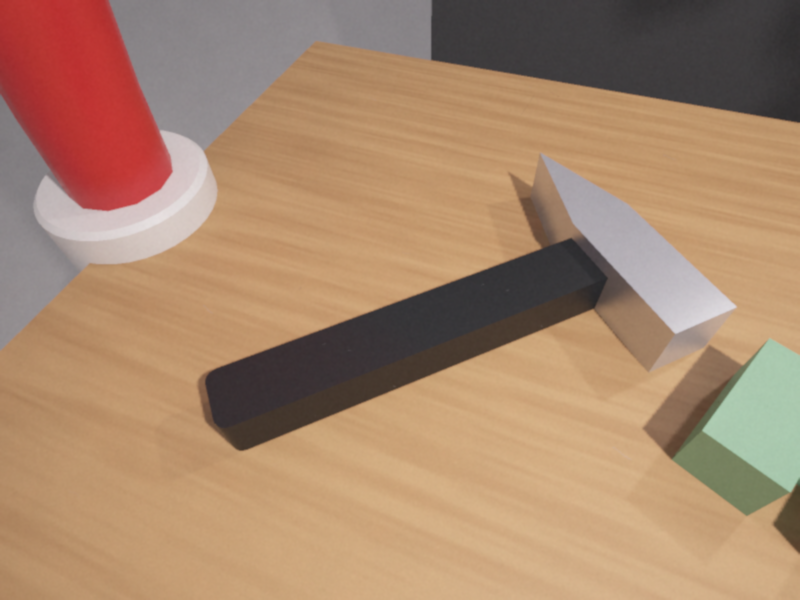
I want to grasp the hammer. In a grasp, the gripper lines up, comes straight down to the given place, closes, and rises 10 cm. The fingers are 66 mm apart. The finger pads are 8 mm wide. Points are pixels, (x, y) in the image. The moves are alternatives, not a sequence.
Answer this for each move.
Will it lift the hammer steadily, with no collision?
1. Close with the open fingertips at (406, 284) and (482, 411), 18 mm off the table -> No.
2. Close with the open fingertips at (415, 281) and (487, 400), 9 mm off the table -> No.
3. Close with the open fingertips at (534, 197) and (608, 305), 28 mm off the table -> No.
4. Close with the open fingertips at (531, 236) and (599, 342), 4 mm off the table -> Yes.
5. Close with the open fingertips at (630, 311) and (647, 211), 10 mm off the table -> No.
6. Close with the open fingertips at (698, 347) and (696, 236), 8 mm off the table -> No.
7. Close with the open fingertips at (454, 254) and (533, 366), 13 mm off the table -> No.
